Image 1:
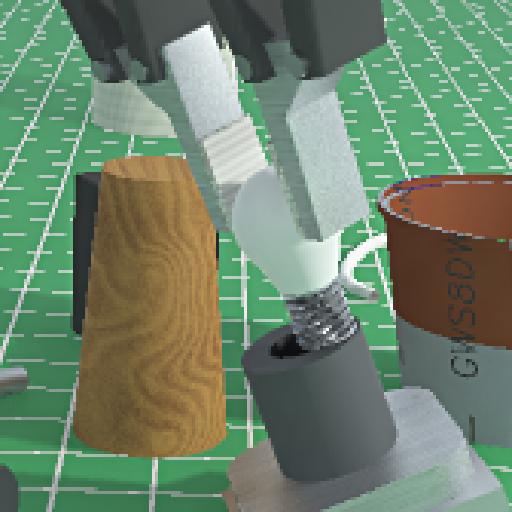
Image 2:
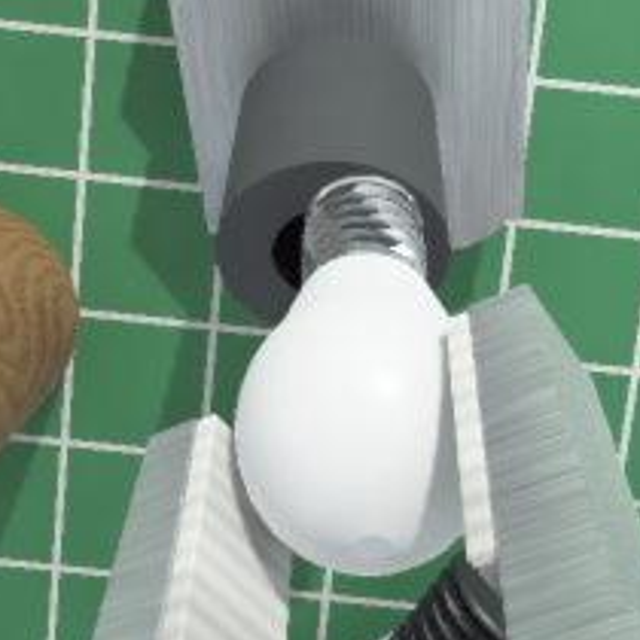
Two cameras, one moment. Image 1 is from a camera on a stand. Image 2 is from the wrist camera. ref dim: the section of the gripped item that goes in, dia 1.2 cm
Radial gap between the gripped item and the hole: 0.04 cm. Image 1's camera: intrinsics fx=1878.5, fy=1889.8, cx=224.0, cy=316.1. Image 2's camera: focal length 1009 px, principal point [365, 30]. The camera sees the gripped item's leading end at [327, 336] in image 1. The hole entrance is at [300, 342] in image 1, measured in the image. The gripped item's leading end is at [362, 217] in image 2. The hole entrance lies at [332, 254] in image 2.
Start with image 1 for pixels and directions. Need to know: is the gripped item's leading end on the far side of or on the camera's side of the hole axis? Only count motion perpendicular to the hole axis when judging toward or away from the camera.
Camera's side

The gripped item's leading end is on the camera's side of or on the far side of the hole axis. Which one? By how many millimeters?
Camera's side, 3.0 mm

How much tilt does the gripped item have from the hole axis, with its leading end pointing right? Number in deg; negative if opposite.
-1
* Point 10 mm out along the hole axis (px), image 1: [283, 296]
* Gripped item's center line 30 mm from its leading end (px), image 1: [279, 195]
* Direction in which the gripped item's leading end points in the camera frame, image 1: [0.32, 0.88, 0.35]
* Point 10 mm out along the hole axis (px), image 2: [330, 327]
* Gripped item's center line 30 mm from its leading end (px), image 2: [370, 476]
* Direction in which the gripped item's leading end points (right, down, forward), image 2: [-0.02, -0.49, 0.87]
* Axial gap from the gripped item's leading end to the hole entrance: 0.3 mm
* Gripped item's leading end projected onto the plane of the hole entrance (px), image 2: [362, 215]
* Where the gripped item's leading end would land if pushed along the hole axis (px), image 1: [327, 337]

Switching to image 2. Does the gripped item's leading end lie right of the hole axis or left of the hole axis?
Right
